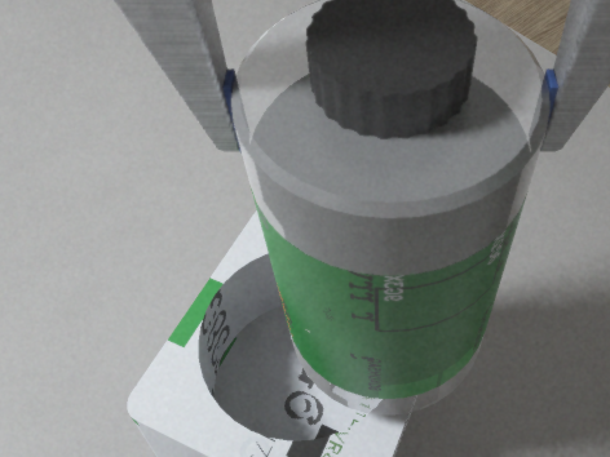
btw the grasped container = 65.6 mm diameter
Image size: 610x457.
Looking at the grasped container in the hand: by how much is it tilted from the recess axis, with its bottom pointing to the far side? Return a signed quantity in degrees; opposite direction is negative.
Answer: 2
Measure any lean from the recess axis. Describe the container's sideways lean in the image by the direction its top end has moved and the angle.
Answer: Left, 4°
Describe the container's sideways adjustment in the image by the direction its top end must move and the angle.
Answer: Right, 4°
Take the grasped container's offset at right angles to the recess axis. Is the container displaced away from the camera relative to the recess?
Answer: Yes
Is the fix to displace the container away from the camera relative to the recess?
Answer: No
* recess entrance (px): (302, 333)
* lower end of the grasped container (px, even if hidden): (386, 318)
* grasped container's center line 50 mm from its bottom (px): (388, 243)
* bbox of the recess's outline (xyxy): [198, 247, 403, 440]
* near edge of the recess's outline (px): (289, 440)
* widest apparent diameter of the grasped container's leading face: 179 px
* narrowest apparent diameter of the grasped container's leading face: 168 px
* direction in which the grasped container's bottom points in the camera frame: [0.00, 0.64, 0.77]
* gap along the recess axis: 12.9 mm
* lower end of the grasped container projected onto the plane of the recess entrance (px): (383, 334)
